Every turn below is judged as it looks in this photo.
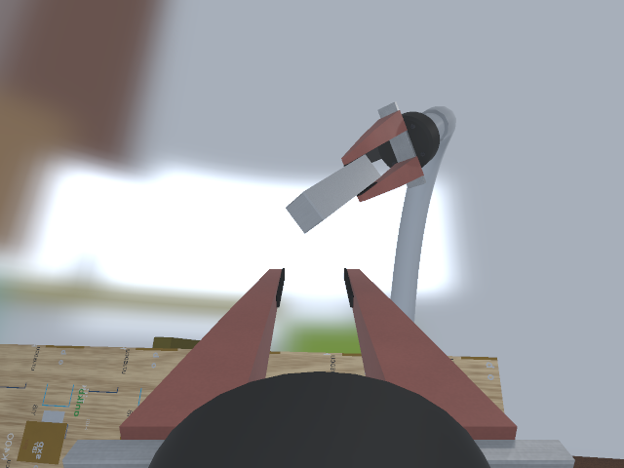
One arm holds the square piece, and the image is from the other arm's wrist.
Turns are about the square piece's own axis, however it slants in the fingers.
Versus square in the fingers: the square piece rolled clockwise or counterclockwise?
Counterclockwise

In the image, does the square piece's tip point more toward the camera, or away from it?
Toward
